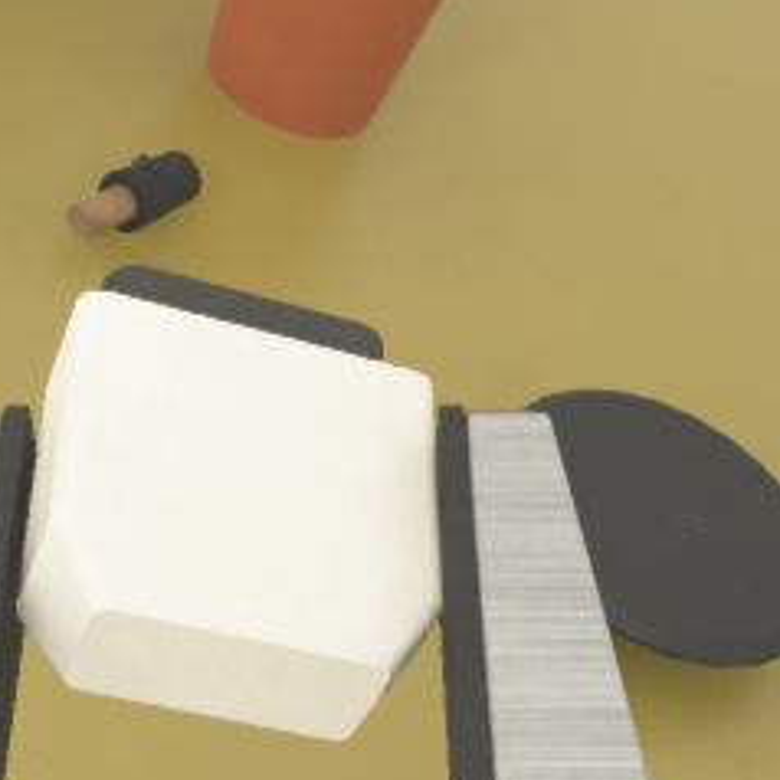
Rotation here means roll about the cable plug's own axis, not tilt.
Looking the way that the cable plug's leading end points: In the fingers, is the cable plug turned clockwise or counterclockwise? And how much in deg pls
20° clockwise
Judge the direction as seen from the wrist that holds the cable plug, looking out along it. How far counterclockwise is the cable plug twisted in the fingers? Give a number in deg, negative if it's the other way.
-20
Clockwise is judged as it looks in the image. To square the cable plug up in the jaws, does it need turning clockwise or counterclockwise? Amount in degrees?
20° counterclockwise
